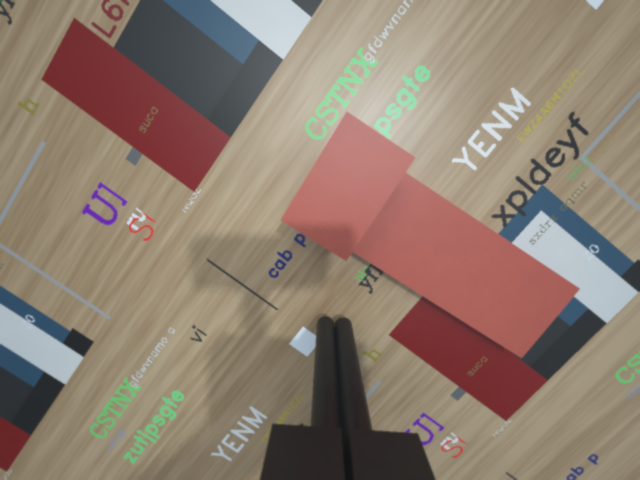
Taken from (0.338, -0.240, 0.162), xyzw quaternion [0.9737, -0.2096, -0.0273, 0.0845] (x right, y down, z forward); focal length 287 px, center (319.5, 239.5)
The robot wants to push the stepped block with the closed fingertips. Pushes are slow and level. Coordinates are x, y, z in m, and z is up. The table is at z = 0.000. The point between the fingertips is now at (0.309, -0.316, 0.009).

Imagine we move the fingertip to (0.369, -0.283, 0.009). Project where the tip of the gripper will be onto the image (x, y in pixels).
(410, 238)

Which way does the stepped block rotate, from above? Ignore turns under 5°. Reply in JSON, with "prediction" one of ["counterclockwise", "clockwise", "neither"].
{"prediction": "counterclockwise"}
